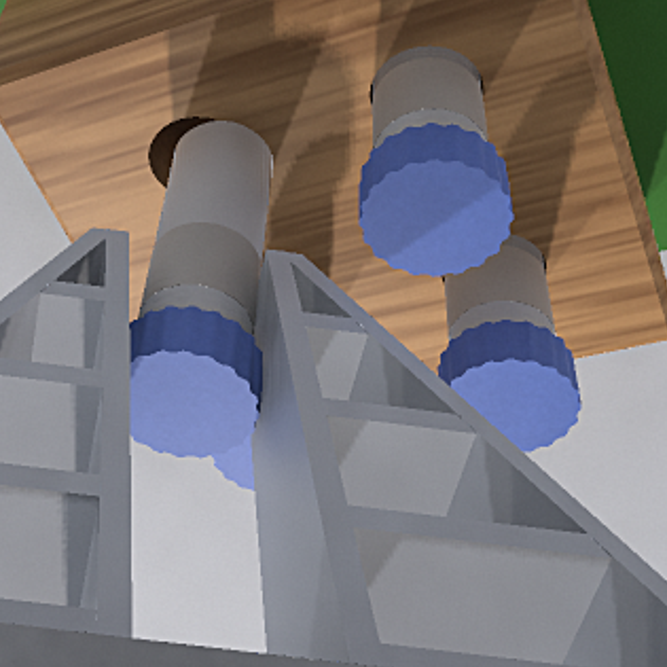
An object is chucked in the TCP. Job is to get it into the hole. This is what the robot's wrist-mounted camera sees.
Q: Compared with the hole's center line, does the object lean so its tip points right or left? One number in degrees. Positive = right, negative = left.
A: 1

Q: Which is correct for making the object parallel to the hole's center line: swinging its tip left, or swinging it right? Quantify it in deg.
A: 1° left

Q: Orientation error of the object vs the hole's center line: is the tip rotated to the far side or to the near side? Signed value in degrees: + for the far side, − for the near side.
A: 0

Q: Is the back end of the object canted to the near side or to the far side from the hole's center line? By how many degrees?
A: 0°

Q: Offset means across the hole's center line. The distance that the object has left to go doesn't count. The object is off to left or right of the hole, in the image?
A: Right

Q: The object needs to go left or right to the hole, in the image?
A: Left

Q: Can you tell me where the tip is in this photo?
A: (223, 157)

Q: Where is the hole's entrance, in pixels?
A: (199, 159)

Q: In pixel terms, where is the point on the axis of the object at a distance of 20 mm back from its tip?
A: (205, 267)

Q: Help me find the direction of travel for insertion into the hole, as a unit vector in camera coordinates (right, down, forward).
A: [0.16, -0.62, 0.77]

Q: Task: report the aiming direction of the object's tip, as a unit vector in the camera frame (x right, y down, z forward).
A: [0.18, -0.62, 0.76]

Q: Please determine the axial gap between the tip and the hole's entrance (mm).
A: 0

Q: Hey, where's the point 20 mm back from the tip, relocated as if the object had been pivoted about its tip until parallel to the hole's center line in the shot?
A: (209, 266)

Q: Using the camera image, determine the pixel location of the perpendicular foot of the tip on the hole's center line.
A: (199, 160)

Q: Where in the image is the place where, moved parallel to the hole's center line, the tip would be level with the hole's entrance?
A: (223, 156)
